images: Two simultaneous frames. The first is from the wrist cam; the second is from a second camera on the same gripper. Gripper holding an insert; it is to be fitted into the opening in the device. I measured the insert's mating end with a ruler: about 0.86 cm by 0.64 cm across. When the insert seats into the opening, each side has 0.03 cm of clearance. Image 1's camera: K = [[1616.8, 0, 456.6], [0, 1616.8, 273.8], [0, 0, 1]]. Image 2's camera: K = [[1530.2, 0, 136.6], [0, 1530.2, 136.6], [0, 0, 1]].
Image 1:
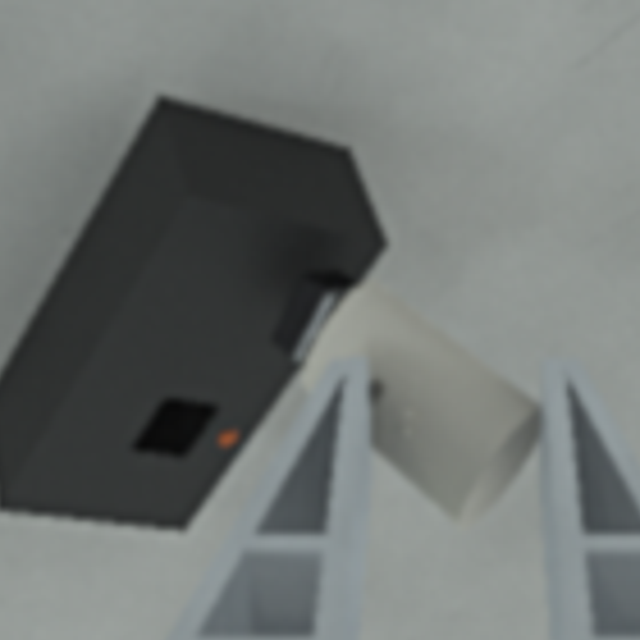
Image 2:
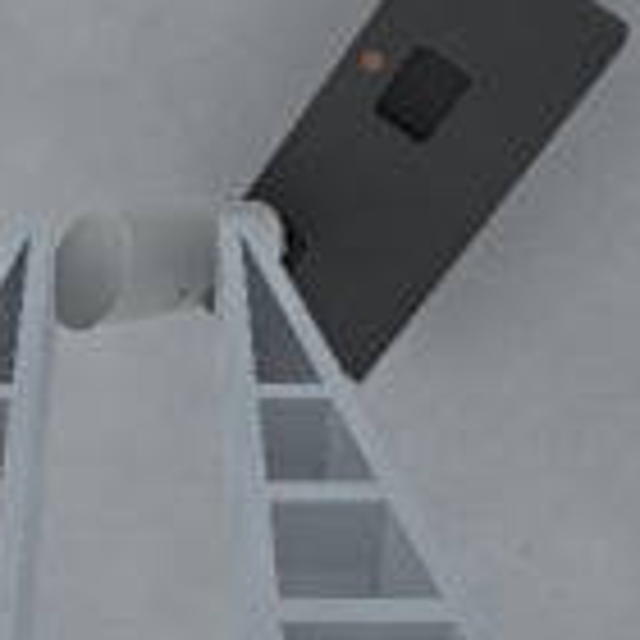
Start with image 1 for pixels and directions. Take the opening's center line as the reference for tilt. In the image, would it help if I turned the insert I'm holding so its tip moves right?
Yes
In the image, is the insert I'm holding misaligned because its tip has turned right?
No
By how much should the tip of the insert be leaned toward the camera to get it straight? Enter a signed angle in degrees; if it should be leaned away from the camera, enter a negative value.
-11°
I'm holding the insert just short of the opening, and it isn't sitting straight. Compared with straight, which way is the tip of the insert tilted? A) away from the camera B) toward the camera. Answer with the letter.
B
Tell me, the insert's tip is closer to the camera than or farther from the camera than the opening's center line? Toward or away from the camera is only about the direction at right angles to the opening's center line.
Closer
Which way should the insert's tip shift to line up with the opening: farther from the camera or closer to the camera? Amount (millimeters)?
16.9 mm farther
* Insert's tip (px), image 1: [304, 303]
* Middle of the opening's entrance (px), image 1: [175, 428]
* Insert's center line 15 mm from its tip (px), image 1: [409, 391]
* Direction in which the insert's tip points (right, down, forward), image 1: [-0.73, -0.57, 0.37]
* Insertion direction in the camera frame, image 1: [-0.30, -0.70, 0.65]
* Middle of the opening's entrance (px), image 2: [421, 95]
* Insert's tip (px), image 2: [274, 251]
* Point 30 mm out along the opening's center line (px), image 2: [376, 150]
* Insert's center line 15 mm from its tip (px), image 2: [179, 260]
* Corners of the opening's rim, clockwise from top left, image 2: [419, 42], [472, 80], [422, 147], [370, 110]
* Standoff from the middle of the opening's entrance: 2.6 mm
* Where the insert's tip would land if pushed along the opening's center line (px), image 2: [280, 245]
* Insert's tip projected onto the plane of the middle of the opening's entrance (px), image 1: [298, 286]
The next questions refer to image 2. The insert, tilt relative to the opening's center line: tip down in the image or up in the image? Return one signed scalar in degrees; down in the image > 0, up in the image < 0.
7
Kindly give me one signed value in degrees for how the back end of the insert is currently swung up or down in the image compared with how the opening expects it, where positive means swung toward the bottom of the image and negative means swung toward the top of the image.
-7°
